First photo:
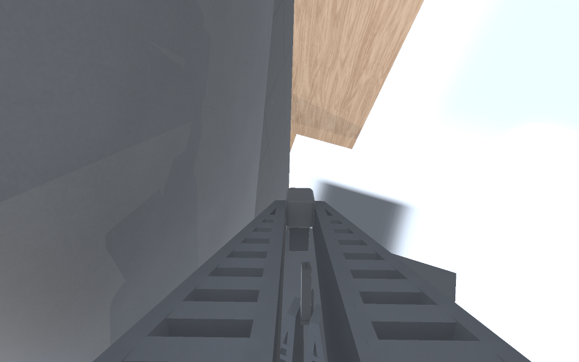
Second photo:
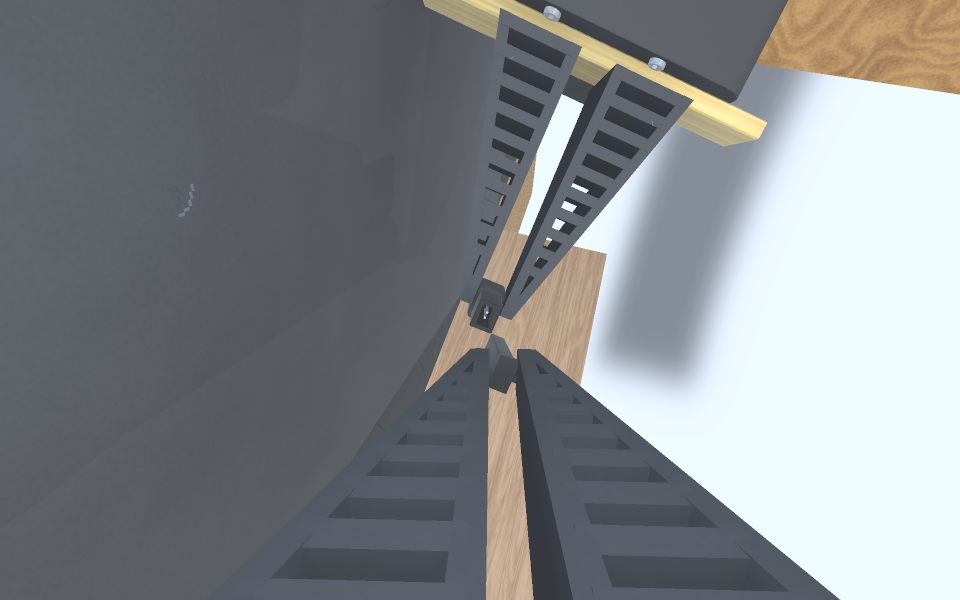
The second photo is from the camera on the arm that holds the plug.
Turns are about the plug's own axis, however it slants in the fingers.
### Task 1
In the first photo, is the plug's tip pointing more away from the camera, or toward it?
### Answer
Toward
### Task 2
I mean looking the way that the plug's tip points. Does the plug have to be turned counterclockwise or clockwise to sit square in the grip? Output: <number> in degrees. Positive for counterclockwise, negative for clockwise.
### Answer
22
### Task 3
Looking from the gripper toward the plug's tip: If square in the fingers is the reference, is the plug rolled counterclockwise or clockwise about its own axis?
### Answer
Clockwise
